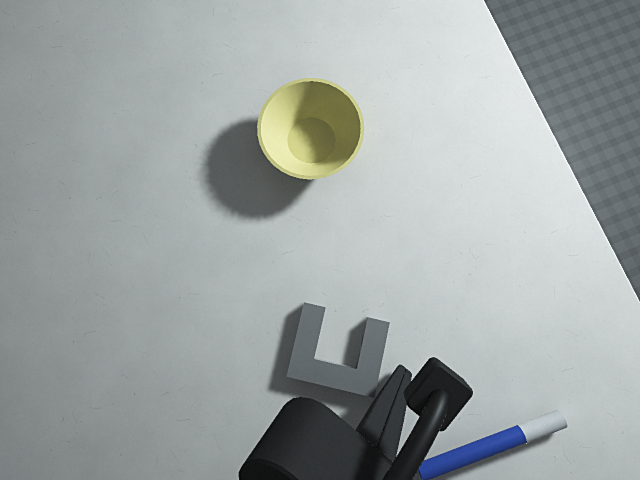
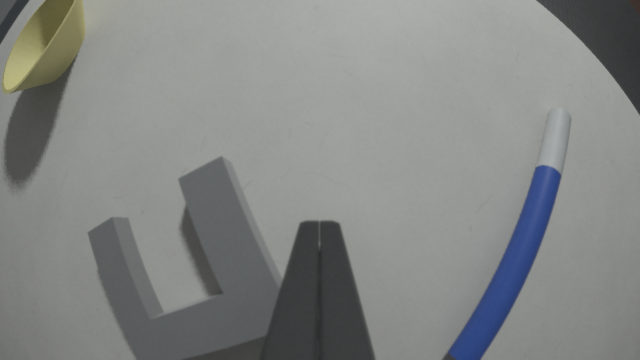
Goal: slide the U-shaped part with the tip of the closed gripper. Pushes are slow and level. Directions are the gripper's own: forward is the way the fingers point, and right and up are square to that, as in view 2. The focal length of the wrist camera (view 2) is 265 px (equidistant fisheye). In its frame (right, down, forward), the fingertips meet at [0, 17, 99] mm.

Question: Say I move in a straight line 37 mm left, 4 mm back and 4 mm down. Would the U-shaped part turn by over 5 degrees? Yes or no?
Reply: Yes
